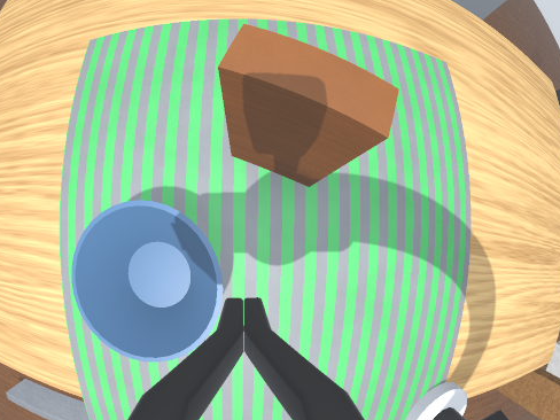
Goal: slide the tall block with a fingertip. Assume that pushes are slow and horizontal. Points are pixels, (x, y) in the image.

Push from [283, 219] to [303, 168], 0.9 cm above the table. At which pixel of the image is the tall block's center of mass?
[289, 129]

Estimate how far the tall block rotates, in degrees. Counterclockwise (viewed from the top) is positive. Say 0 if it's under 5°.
23
